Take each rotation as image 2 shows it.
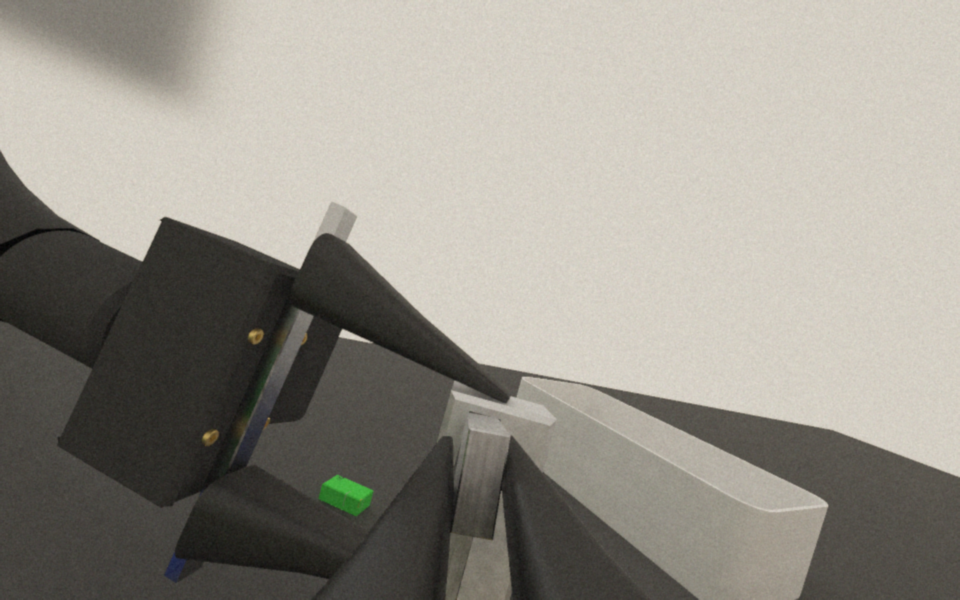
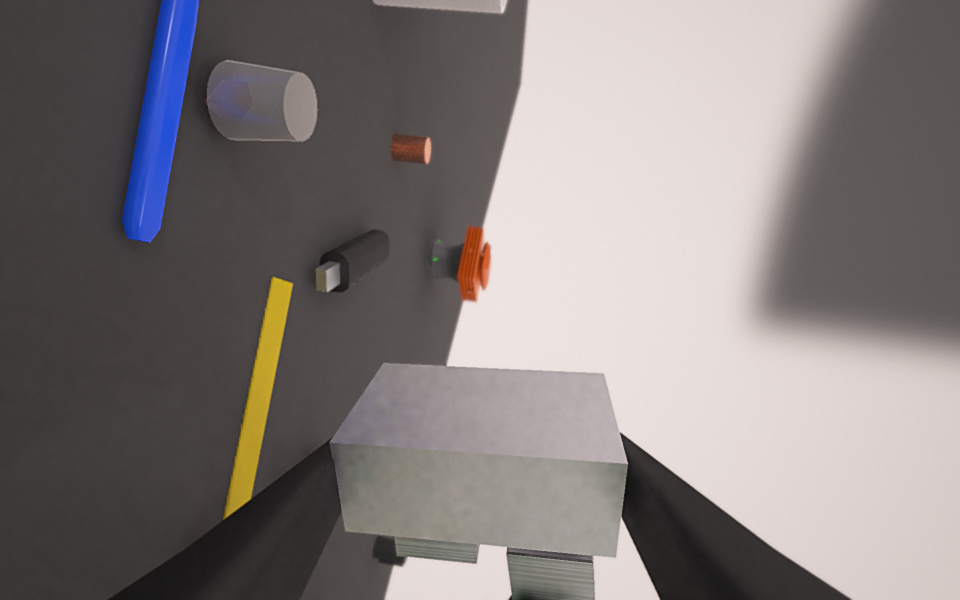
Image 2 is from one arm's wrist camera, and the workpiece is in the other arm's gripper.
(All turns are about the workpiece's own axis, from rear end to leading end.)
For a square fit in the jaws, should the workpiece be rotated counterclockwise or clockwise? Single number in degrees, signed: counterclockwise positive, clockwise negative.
-11.2

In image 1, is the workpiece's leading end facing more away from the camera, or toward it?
Away

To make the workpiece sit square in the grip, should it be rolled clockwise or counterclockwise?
Clockwise

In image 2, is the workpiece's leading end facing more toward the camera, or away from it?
Toward
